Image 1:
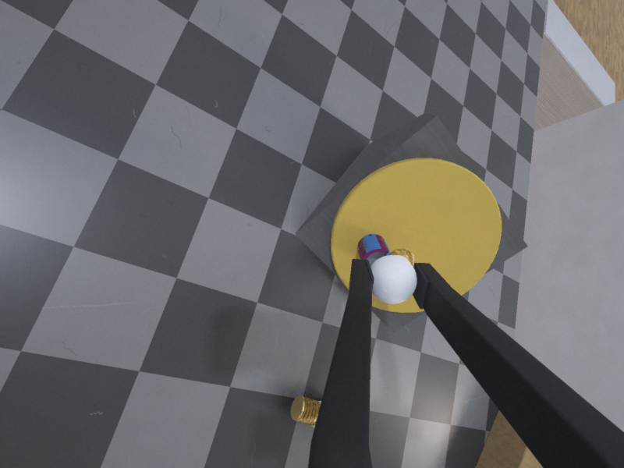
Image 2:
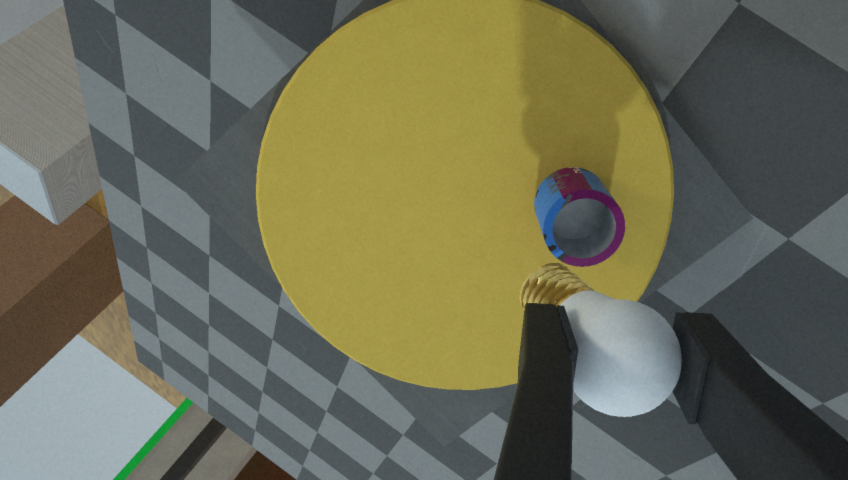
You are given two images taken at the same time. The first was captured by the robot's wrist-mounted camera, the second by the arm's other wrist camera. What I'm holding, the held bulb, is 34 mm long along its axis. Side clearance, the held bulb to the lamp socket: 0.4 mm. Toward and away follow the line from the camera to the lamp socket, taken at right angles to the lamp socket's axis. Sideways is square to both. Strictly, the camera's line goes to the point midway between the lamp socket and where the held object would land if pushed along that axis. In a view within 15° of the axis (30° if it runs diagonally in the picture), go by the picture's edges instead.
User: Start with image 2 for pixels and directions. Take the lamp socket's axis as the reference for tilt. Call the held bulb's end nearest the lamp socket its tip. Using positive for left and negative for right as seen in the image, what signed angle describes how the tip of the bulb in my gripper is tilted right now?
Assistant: 20°
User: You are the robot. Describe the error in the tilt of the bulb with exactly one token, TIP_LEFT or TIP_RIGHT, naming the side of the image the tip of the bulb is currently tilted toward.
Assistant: TIP_LEFT
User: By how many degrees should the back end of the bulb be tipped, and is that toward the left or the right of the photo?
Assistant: 20°, toward the left.
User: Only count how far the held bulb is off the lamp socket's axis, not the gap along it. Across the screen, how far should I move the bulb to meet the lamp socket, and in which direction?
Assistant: 11.3 mm to the right
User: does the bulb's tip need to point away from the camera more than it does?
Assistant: yes
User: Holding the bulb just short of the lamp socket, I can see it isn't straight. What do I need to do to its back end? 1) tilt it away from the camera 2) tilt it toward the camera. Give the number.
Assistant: 2
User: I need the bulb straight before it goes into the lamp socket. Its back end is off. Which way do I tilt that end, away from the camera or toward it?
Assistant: Toward the camera.
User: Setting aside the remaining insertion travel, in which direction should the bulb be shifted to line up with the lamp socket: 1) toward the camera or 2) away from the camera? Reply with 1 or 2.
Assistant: 1
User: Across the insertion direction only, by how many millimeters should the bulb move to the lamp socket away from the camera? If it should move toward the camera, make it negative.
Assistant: -4.5 mm
